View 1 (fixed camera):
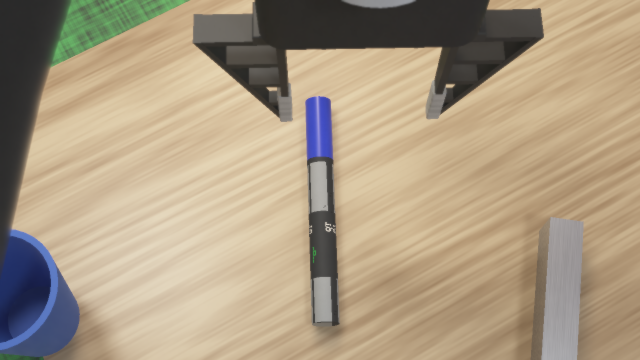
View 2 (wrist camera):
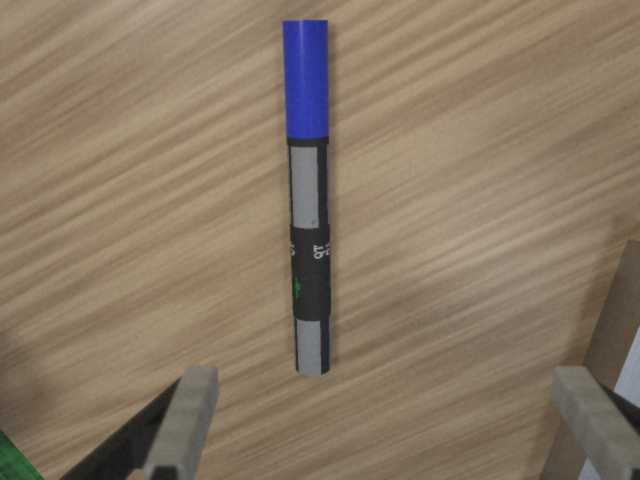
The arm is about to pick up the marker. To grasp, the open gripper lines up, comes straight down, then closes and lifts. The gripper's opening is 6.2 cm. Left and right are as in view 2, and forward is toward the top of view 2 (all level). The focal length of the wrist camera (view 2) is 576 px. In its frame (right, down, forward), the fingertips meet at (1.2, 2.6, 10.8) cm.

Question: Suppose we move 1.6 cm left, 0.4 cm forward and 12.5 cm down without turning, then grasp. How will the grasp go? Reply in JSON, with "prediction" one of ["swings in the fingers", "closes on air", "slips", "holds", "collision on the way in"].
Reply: {"prediction": "holds"}

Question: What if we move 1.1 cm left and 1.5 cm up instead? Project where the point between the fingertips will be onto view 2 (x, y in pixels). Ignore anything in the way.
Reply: (322, 432)
